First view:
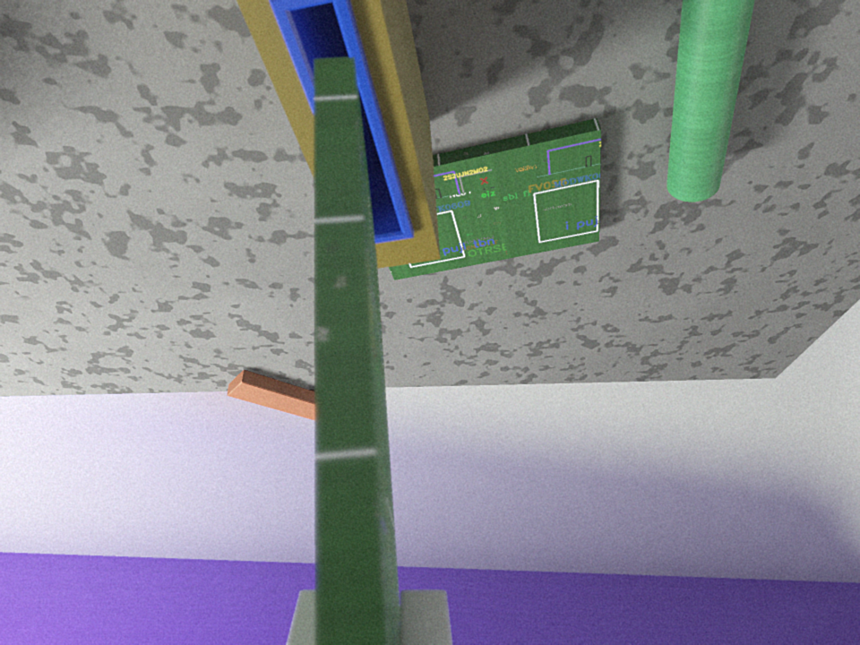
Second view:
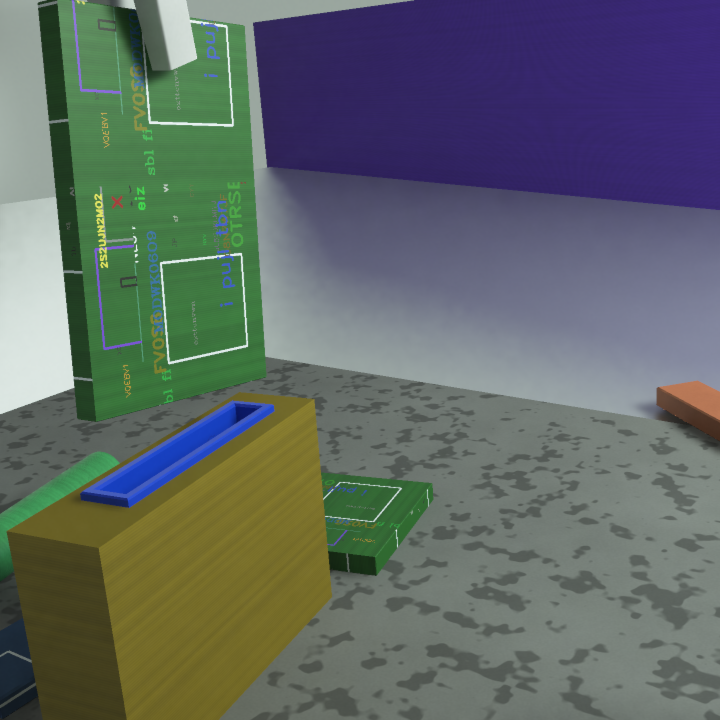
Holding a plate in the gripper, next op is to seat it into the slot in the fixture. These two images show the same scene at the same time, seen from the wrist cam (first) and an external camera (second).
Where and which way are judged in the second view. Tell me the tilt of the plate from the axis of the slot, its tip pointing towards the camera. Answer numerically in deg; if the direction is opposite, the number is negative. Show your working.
If it were straight, the plate would be seen about 72° from end-on
It's seen about 79° from end-on
Its back end leans 79 - 72 = 7° farther from the camera, so its tip points closer to the camera
Final answer: 7
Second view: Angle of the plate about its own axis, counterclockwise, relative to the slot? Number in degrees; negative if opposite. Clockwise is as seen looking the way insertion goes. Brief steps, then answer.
Across its tip, its midline runs from (86, 420) to (257, 376)
Matched to the slot, that would run from (103, 422) to (242, 375)
So it's rolled about 10° clockwise
Final answer: -10
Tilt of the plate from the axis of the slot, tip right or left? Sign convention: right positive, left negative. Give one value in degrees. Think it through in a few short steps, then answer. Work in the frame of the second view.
Tip at (179, 396)
50 mm back along its center line: (164, 195)
If it were straight, that would be at (153, 198)
The difference has a component of 10.8 px right
At about 4.23 px/mm, that's 10.8 / 4.23 = 2.6 mm
Its back end leans asin(2.6 / 50) = 3° that way, so its tip points left
Final answer: -3
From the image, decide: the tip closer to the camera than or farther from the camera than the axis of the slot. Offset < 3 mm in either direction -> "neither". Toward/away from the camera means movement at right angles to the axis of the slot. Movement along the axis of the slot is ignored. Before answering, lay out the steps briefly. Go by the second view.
The second view: tip at (179, 396), slot at (186, 443)
The first view: tip at (352, 180), slot at (356, 143)
Let g be the gap along the axis, d the offset away from the second view's camera, and s the offset to the right in the second view
s ≈ 0.0 mm
In the second view it looks 11.9 mm out along the axis: 0.94 g + 0.35 d = 11.9
In the first view it looks -0.4 mm across the axis (right is positive): 0.82 d - 0.57 s = -0.4
Solving: g = 12.8 mm, d = -0.5 mm
Final answer: neither
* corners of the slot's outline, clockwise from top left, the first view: (289, 12), (332, 3), (401, 232), (371, 237)
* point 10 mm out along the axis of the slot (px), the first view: (354, 172)
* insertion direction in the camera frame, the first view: [-0.04, -0.82, 0.57]
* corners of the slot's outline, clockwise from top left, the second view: (97, 488), (235, 404), (259, 406), (125, 492)
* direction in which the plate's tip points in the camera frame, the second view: [0.04, 0.98, 0.17]
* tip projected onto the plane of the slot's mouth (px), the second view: (186, 444)
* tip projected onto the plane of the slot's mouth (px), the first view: (354, 142)
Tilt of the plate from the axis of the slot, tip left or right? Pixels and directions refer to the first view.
left
